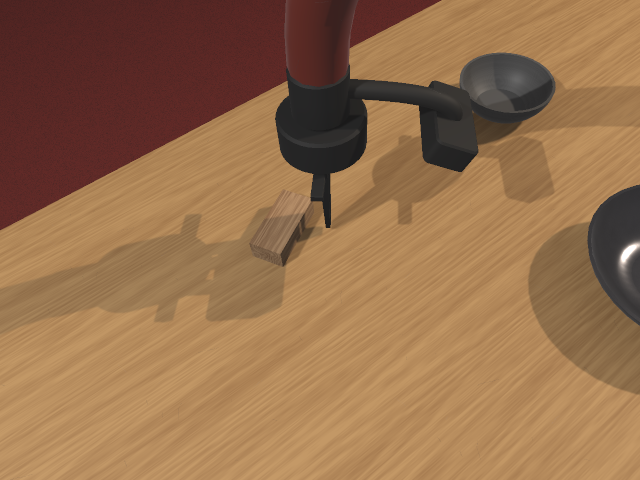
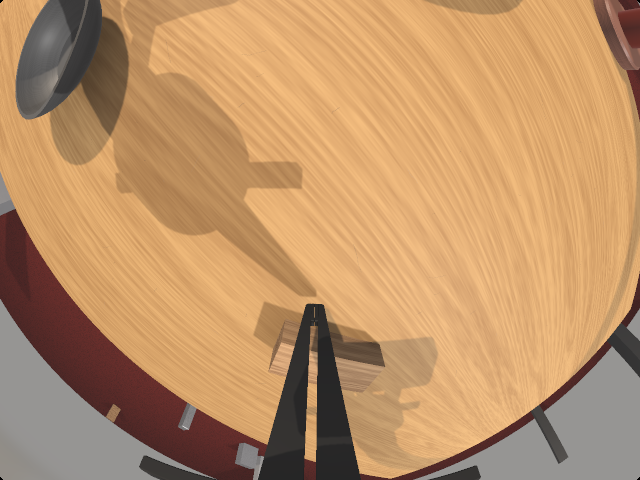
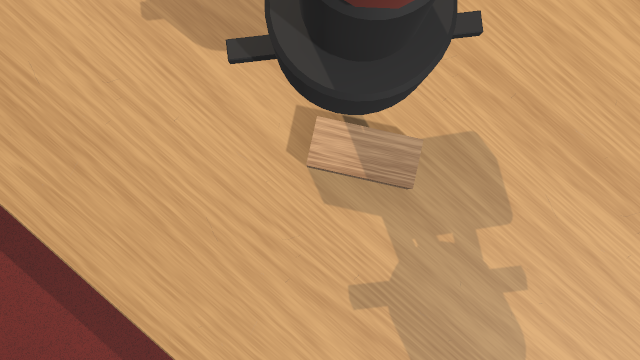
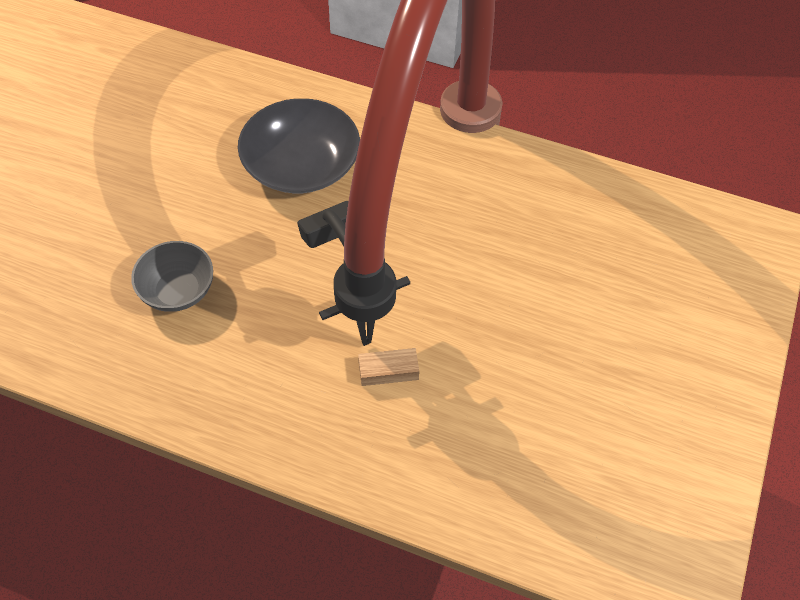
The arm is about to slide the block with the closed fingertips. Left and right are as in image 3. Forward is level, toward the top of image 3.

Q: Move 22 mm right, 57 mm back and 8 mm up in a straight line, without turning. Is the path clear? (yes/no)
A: no
